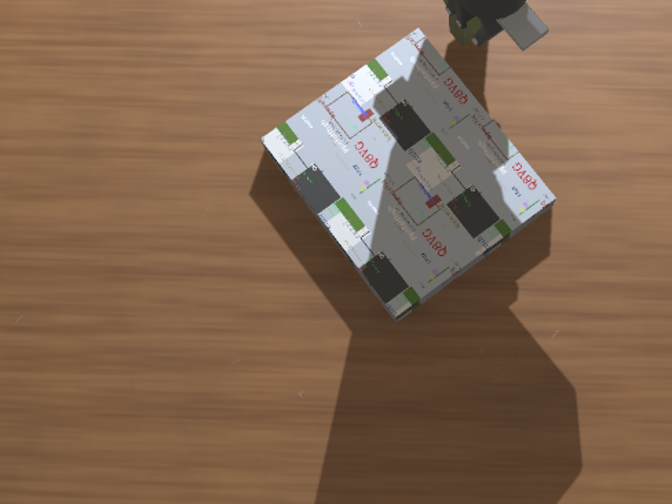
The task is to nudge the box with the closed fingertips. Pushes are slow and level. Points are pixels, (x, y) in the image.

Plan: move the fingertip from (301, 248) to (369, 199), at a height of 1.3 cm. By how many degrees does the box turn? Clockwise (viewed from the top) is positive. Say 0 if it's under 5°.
0

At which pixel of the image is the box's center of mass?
(407, 173)

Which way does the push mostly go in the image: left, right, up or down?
right
